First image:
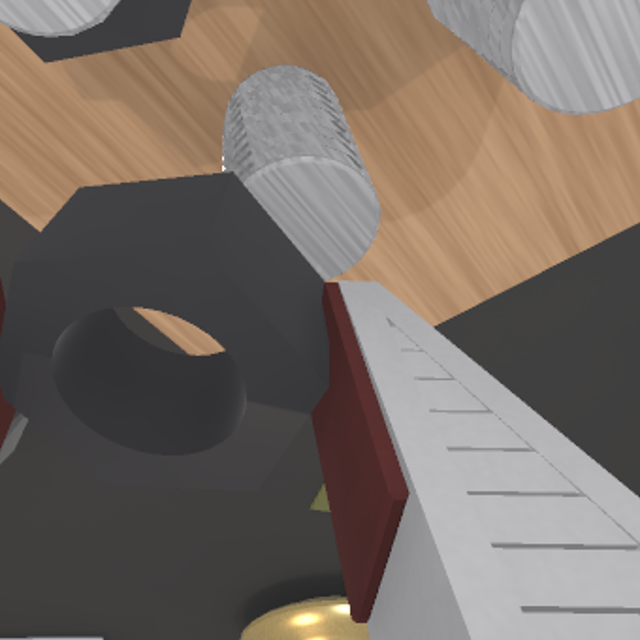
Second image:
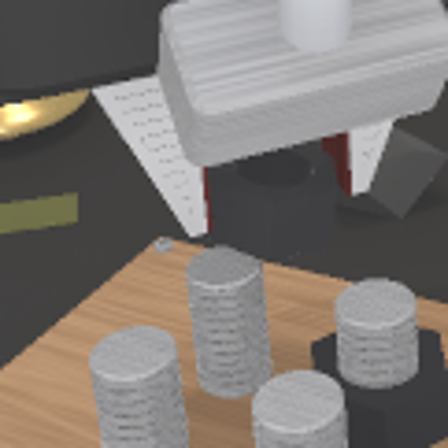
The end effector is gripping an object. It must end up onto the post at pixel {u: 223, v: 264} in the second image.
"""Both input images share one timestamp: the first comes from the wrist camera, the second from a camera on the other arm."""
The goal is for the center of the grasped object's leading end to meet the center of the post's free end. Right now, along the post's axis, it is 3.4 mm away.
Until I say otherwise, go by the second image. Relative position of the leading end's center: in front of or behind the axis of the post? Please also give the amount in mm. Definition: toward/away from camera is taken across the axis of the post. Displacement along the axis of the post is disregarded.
11 mm behind
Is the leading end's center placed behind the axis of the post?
yes
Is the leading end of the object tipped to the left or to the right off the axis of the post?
left
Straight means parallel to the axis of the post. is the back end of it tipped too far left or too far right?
right
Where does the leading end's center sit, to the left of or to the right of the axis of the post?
right
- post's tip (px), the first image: (301, 228)
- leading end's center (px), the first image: (182, 293)
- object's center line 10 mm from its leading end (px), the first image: (163, 344)
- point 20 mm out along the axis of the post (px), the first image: (322, 343)
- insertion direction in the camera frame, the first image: [0.03, -0.60, 0.80]
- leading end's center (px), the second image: (267, 224)
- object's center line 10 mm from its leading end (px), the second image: (271, 190)
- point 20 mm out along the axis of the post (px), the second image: (216, 194)
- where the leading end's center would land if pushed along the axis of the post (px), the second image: (268, 235)
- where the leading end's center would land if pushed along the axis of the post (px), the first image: (184, 277)
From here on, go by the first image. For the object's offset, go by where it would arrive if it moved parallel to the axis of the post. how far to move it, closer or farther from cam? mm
closer, 7 mm
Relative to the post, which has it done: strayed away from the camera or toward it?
away
